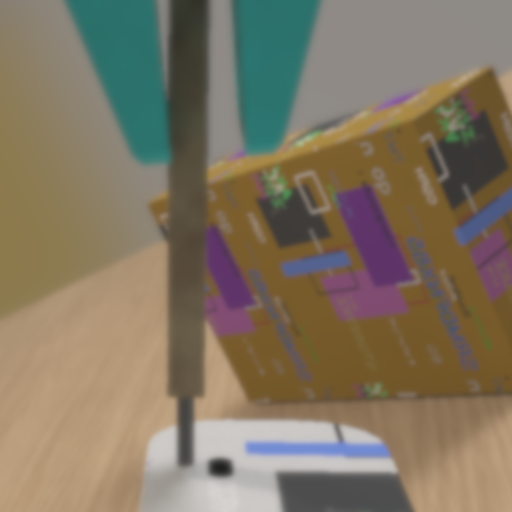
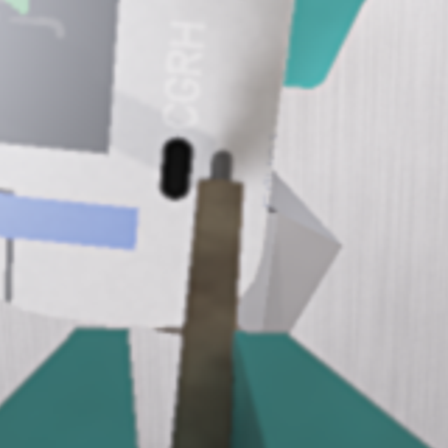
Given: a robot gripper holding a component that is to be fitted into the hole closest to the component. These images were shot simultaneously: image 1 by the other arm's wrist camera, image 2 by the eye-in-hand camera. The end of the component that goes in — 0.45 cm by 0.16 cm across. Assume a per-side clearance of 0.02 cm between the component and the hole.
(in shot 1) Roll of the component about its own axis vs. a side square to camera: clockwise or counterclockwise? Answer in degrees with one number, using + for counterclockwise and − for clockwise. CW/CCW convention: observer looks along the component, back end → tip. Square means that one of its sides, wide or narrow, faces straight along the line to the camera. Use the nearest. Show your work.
Across its tip, its midline runs from [176, 457] to [194, 457]
Square to the camera, that would run from [176, 457] to [194, 457]
So it's rolled about 0°
=> 0

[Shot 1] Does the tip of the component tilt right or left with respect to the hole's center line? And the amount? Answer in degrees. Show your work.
Tip at [185, 457]
30 mm back along its center line: [188, 98]
If it were straight, that would be at [189, 97]
The difference has a component of 0.6 px left
At about 12.82 px/mm, that's 0.6 / 12.82 = 0.0 mm
Its back end leans asin(0.0 / 30) = 0° that way
=> 0°

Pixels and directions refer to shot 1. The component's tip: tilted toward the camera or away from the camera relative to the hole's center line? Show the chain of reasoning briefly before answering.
If it were straight, the component would be seen about 70° from end-on
It's seen about 69° from end-on
Its back end leans 70 - 69 = 1° toward the camera, so its tip points away from the camera
=> away

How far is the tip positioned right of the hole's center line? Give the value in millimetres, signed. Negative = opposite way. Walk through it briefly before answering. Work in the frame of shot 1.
Tip at [185, 457], hole at [220, 467]
Gap along the axis ≈ 0.9 mm
Pushed straight in, it lands at [185, 467]
Its miss has a component of 35.3 px left
Scale that way ≈ 11.53 px/mm
Offset = 35.3 / 11.53 = 3.1 mm
=> -3.1

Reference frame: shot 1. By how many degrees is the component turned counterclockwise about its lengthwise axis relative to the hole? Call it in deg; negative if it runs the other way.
0
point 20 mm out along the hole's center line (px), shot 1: [225, 236]
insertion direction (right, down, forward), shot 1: [-0.01, 0.95, 0.32]
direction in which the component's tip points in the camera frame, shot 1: [-0.01, 0.94, 0.35]
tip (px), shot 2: [220, 177]
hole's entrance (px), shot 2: [176, 169]
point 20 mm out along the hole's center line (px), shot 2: [155, 339]
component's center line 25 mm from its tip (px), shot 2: [203, 392]
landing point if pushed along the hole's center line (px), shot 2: [221, 170]

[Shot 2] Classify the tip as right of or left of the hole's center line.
right

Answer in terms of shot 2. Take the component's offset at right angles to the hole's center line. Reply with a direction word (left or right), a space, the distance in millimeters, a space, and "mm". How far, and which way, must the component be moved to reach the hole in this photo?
left 3.1 mm

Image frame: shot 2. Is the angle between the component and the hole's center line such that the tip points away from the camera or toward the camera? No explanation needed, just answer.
away

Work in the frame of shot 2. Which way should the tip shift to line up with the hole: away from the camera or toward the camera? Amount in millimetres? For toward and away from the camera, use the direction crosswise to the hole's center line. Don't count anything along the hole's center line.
away, 0.3 mm
